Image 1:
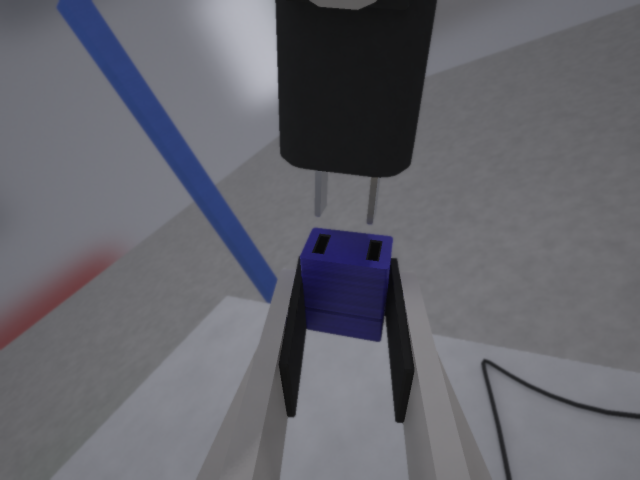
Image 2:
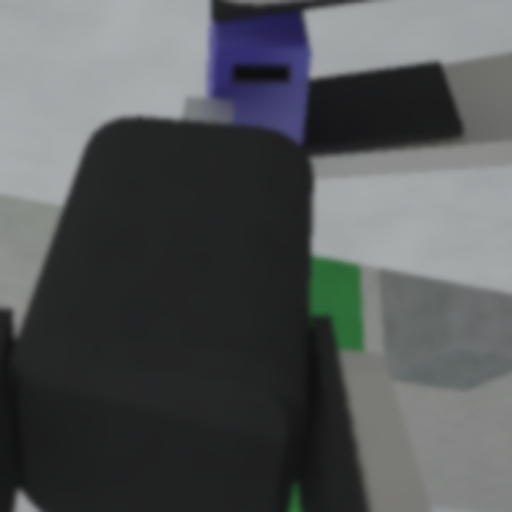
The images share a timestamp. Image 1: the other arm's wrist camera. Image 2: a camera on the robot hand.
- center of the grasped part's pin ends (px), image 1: [345, 215]
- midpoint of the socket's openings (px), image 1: [347, 246]
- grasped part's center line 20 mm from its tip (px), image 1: [351, 133]
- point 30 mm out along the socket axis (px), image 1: [349, 121]
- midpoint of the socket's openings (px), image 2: [258, 115]
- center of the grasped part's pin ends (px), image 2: [207, 143]
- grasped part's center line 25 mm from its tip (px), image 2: [186, 259]
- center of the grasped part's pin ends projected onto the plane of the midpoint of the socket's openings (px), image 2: [207, 126]
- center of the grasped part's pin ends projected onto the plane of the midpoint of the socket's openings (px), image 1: [345, 229]

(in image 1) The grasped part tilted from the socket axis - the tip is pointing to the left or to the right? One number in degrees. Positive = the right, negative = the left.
-3

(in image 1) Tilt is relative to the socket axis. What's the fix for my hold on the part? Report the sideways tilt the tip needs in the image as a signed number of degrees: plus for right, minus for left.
3°

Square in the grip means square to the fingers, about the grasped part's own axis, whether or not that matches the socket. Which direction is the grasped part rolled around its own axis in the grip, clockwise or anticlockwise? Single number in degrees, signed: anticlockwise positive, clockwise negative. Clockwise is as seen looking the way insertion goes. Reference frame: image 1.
-1

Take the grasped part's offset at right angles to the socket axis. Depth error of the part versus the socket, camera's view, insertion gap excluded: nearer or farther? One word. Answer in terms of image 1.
farther

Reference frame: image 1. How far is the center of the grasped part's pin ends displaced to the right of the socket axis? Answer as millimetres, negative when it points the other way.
-0.6

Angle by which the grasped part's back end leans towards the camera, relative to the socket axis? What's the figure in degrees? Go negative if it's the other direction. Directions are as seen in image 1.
-6

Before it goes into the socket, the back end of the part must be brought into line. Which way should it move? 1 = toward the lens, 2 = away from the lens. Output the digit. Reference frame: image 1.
1

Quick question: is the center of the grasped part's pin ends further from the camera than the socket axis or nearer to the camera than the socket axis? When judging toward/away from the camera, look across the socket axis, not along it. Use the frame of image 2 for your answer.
further
